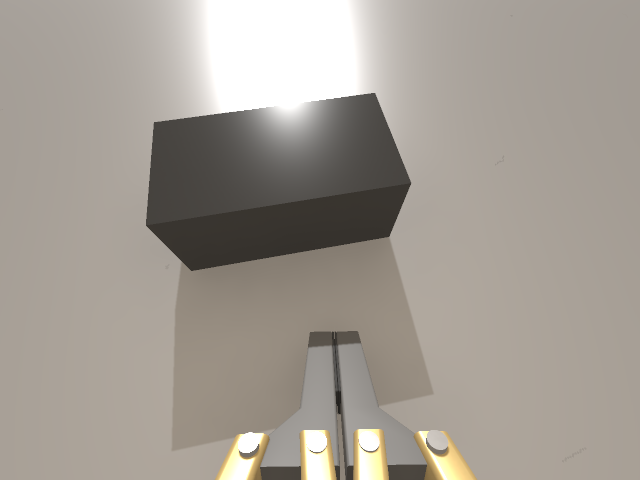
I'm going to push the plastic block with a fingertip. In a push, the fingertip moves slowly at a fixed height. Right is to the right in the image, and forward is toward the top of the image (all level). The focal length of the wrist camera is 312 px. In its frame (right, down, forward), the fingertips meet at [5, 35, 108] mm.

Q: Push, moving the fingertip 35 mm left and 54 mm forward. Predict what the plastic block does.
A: It slides, and turns clockwise by about 30° (seen from above).
